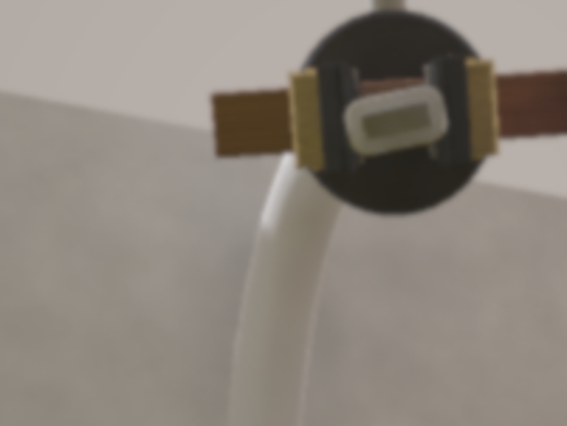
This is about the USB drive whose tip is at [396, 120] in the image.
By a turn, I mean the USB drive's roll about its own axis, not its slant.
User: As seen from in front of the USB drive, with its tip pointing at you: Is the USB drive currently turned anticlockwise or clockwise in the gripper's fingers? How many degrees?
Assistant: Anticlockwise, 9 degrees

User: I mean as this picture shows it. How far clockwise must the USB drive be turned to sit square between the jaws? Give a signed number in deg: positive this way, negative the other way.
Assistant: 9

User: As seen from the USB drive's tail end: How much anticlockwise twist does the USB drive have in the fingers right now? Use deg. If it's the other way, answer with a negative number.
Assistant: -9
